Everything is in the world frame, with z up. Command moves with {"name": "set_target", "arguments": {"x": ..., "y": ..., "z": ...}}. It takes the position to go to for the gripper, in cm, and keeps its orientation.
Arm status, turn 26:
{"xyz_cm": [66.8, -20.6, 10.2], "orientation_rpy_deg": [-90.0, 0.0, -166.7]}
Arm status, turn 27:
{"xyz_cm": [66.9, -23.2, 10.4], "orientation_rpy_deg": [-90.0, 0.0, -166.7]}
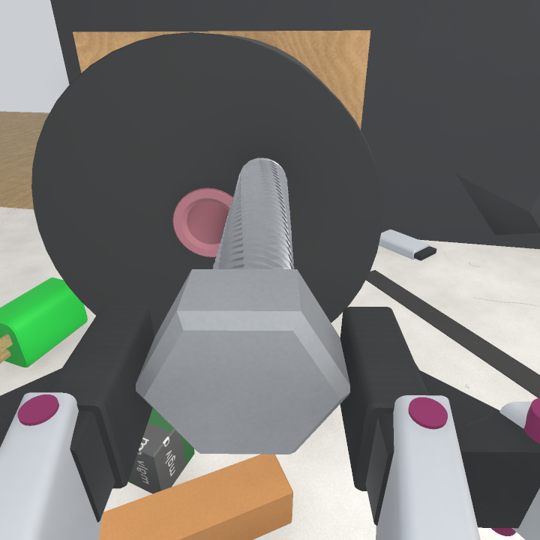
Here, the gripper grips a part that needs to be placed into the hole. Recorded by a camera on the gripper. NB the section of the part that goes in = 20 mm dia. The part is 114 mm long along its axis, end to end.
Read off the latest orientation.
[-90.0, 0.0, -166.7]
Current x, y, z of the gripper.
[66.9, -23.2, 10.4]
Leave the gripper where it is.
{"name": "set_target", "arguments": {"x": 66.9, "y": -23.2, "z": 10.4}}
